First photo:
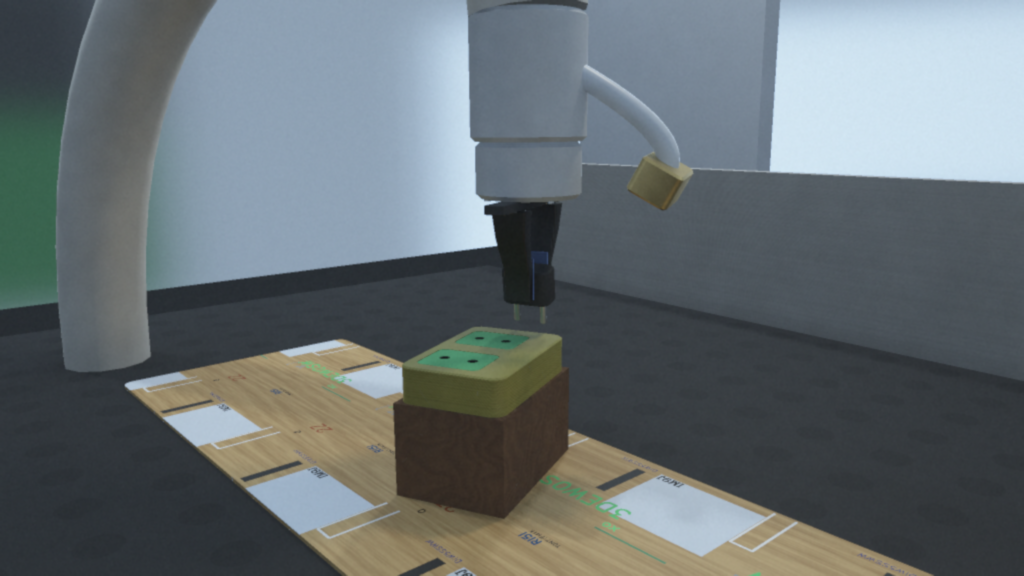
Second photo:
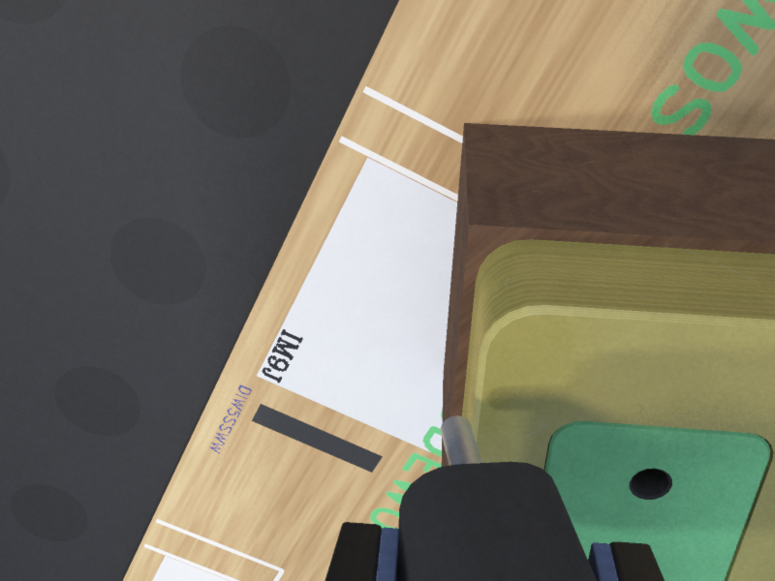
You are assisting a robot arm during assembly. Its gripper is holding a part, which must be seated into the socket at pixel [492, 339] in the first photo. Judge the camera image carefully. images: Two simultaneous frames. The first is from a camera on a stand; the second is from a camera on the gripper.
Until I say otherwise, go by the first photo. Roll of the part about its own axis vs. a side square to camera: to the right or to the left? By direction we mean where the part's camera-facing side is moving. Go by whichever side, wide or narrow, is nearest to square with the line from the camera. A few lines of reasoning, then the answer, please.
Across its tip, its midline runs from [515, 319] to [546, 323]
Square to the camera, that would run from [513, 322] to [547, 320]
So it's rolled about 23° to the left
Answer: left

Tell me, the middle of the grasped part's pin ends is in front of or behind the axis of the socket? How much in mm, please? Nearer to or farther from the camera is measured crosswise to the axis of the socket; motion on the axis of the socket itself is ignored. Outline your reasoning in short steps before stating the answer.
The first photo: tip at [530, 321], socket at [492, 339]
The second photo: tip at [450, 476], socket at [638, 527]
Let g be the gap along the axis, d the offset away from the first photo's camera, and s the offset to the right in the first photo
s ≈ 25.5 mm
In the first photo it looks 12.2 mm out along the axis: 0.96 g + 0.27 d - 0.01 s = 12.2
In the second photo it looks -24.1 mm across the axis (right is positive): -1.0 d - 0.04 s = -24.1
Solving: g = 6.5 mm, d = 23.1 mm
Answer: behind, 23.1 mm

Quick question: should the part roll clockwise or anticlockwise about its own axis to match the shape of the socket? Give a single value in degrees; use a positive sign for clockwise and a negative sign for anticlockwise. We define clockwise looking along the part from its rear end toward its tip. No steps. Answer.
1

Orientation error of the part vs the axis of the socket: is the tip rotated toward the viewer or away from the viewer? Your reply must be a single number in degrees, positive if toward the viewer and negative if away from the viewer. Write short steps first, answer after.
If it were straight, the part would be seen about 76° from end-on
It's seen about 66° from end-on
Its rear end leans 76 - 66 = 10° toward the viewer, so its tip points away from the viewer
Answer: -10
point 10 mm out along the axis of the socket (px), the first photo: [492, 324]
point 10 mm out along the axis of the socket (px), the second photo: [653, 578]
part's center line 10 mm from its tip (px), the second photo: [463, 527]
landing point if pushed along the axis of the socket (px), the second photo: [450, 448]
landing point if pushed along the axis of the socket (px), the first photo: [530, 330]

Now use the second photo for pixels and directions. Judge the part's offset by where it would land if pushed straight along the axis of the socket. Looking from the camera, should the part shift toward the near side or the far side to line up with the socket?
Far side
